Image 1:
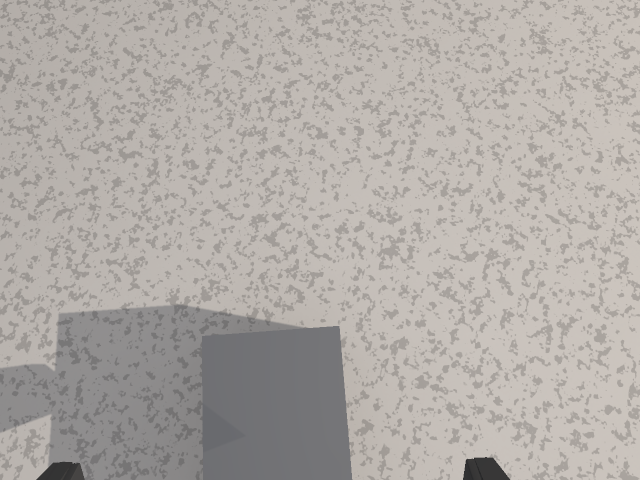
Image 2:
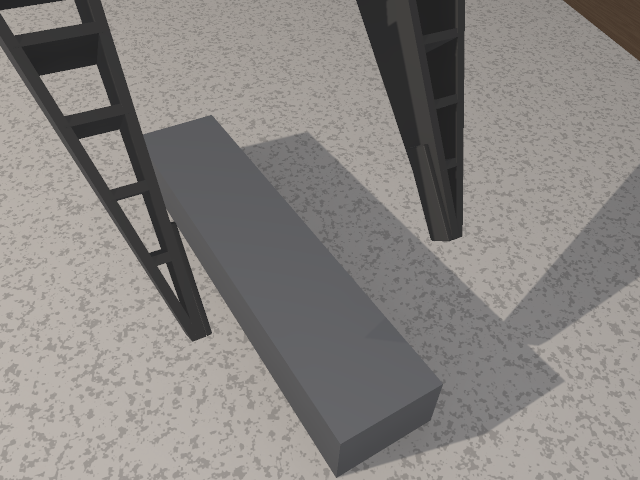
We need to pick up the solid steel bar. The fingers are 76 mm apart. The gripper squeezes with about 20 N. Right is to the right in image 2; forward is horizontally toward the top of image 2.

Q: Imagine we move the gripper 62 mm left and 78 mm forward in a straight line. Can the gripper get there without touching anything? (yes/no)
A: yes
